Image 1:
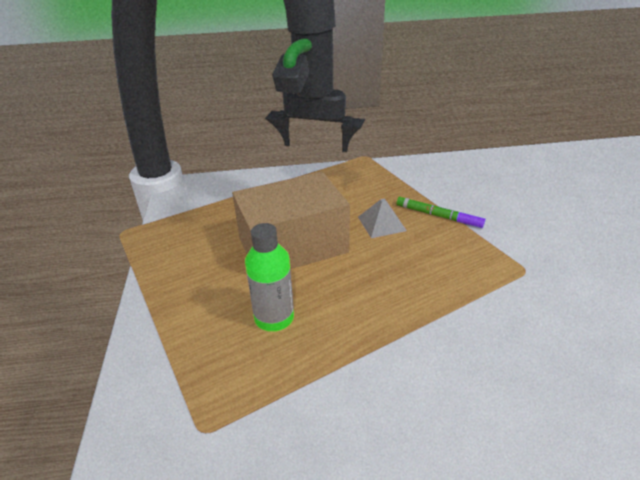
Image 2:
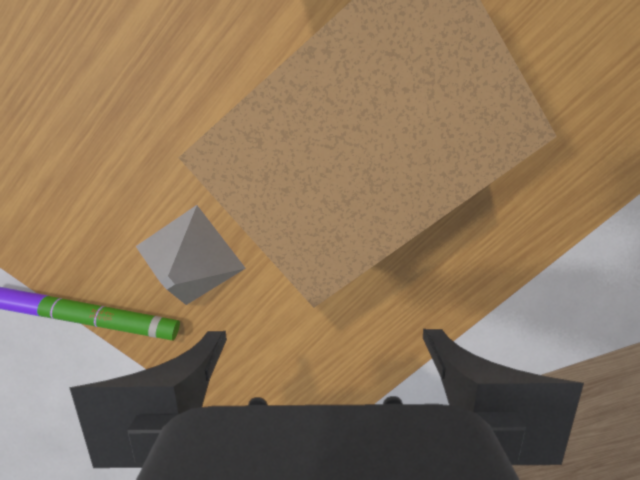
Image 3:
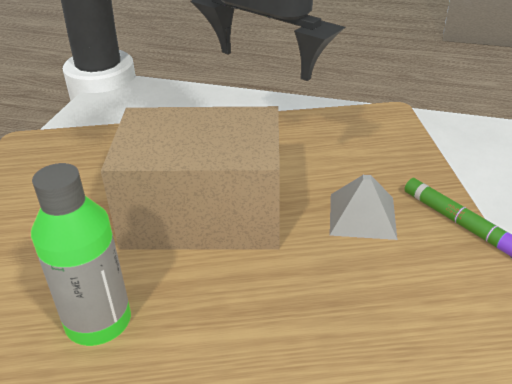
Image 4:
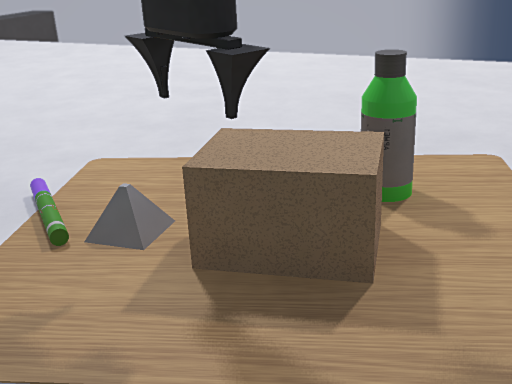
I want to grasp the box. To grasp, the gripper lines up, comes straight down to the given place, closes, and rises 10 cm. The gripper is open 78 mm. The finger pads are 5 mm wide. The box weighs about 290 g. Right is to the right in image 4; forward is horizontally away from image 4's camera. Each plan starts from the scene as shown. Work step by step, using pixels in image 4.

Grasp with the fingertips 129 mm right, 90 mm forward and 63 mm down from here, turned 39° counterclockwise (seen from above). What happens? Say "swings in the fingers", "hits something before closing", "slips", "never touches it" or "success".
Open fingertips: (313, 143) and (403, 145)
Their height above the table: 64 mm
Way in: clear.
Between the pads: nothing. They close 24 mm to the side of it.
Answer: never touches it

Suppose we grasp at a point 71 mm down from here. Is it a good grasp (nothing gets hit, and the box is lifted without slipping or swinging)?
Open fingertips: (176, 186) and (234, 215)
Their height above the table: 56 mm
Way in: clear.
The fingers overlap it by 28 mm from their tips.
They meet a corner or a slope.
That's too steep for friction to hold.
Answer: No.

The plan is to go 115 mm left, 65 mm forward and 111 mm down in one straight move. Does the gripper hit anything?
Path of the gripper's tip: (195, 107) to (82, 218)
Height above the table: 127 mm to 15 mm
Nothing is in the way.
Answer: No.
